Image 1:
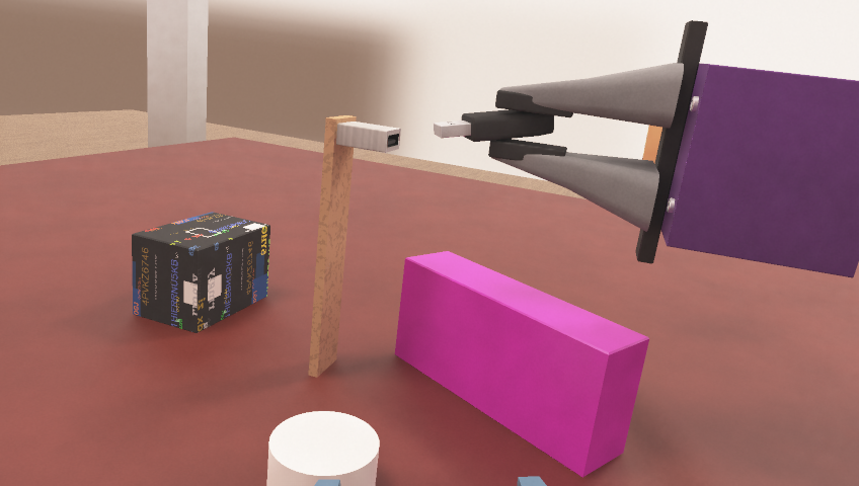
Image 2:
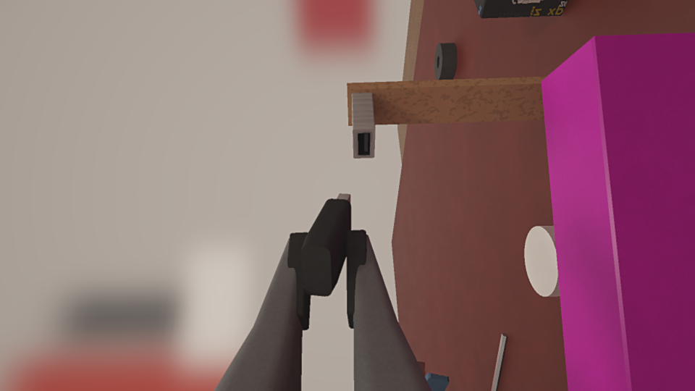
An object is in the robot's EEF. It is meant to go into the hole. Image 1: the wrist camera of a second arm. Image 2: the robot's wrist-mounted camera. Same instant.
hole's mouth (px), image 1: [393, 140]
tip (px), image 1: [436, 130]
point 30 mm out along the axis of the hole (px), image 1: [463, 151]
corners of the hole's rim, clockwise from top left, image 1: [388, 135], [399, 133], [397, 144], [387, 147]
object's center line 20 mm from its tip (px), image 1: [487, 125]
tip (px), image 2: [345, 207]
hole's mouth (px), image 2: [364, 144]
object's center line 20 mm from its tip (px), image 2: [334, 232]
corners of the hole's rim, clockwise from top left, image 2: [357, 133], [370, 132], [369, 154], [357, 155]
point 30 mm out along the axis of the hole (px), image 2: [367, 206]
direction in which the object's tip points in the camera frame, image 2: [0.18, -0.39, 0.90]
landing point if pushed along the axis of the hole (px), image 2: [344, 165]
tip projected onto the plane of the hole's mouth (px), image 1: [383, 122]
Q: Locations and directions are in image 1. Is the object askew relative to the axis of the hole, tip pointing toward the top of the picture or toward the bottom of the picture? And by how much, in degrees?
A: 14 degrees down
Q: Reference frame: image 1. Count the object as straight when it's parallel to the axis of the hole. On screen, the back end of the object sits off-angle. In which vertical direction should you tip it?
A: Down
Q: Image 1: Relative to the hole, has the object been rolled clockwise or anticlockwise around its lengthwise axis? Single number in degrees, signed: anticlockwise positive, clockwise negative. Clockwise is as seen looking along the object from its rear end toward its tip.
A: 2
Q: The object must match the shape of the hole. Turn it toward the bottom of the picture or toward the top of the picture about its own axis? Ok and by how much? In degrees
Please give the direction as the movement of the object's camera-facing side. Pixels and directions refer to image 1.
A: 2 degrees up
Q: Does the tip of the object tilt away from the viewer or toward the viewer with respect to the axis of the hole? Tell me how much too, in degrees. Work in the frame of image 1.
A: 29 degrees toward
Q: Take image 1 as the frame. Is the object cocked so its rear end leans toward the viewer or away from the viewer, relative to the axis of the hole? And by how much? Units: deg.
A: 29 degrees away
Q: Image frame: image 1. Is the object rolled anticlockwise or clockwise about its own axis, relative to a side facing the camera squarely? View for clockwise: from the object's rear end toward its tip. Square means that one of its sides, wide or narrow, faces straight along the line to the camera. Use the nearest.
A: anticlockwise
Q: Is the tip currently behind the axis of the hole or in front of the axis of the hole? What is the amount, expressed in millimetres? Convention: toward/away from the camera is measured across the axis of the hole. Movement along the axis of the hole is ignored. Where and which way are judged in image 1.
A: 13.1 mm in front
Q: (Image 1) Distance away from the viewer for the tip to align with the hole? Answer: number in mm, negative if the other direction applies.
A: 13.1
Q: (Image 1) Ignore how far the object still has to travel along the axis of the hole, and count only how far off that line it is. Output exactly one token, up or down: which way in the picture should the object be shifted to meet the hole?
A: down
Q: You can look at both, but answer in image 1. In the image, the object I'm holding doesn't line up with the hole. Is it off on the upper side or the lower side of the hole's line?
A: upper
